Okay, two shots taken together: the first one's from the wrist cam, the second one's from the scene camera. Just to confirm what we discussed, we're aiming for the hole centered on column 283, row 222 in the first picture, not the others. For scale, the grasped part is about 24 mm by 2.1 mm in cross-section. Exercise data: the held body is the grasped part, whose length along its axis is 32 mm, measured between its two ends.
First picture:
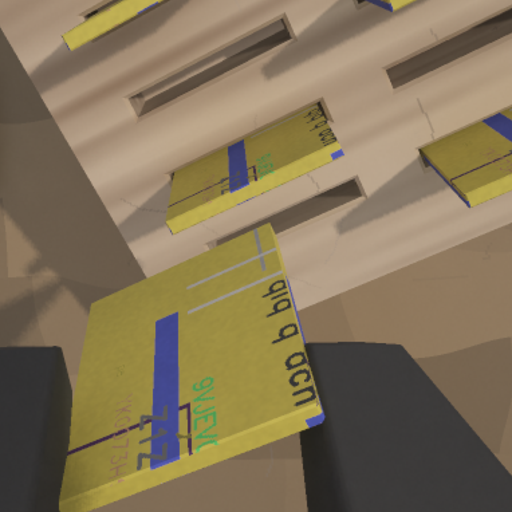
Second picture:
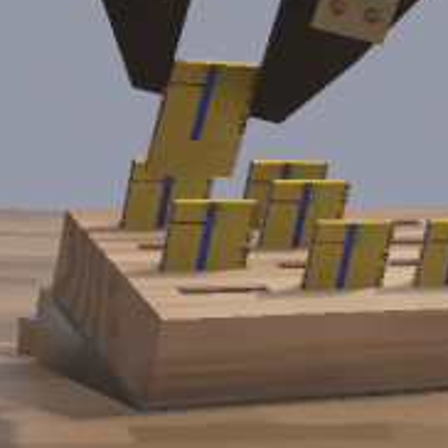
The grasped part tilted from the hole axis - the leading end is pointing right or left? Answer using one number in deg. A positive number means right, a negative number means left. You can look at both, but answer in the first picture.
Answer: -2.8

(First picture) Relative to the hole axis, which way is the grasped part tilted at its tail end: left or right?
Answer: Right

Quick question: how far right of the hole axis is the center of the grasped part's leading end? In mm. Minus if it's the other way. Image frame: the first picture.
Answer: -14.2

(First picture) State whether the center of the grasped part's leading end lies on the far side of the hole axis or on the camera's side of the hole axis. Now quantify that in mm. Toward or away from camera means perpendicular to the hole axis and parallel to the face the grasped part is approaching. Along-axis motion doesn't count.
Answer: 5.7 mm to the camera's side

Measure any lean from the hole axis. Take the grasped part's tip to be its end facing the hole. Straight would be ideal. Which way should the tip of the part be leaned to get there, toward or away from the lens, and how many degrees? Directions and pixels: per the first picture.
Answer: Away from the lens, 4.9°

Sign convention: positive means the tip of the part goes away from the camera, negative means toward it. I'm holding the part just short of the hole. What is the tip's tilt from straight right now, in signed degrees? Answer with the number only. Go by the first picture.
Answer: -4.9

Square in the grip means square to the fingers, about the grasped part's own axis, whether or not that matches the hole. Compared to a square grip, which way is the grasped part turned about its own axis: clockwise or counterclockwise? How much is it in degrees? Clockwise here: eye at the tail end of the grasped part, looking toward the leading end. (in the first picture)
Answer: 26.5 deg counterclockwise
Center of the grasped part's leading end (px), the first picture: [181, 270]
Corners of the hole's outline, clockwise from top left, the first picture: [207, 246], [355, 179], [363, 197], [215, 262]
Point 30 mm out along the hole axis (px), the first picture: [303, 314]
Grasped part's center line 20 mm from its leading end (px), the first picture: [183, 373]
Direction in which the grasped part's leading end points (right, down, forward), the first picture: [0.01, -0.47, 0.88]
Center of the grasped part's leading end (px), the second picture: [187, 174]
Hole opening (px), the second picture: [224, 289]
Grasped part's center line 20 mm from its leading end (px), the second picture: [206, 105]
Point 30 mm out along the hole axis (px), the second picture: [246, 183]
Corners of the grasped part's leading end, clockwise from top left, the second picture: [142, 171], [228, 173], [231, 177], [146, 175]
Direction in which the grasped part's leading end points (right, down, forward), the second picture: [-0.31, 0.86, 0.41]
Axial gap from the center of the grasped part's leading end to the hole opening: 27.8 mm
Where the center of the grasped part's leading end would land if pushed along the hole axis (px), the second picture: [168, 272]
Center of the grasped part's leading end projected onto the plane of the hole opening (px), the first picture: [190, 194]
